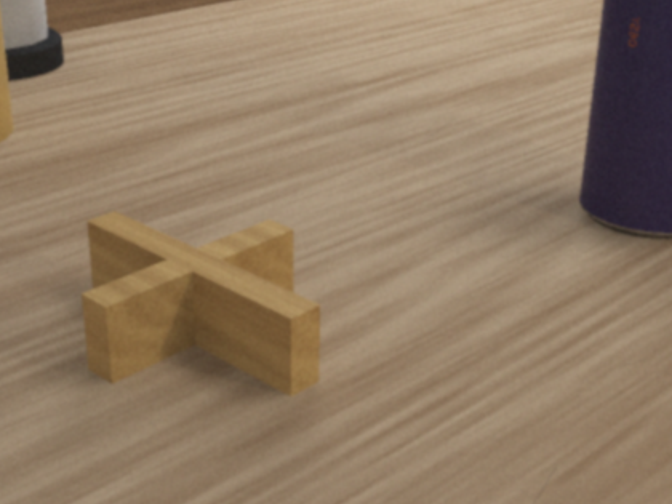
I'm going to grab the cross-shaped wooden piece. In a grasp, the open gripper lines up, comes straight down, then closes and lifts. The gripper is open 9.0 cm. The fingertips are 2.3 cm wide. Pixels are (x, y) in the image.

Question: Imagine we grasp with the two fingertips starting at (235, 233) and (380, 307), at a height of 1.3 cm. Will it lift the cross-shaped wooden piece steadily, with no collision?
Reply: Yes.
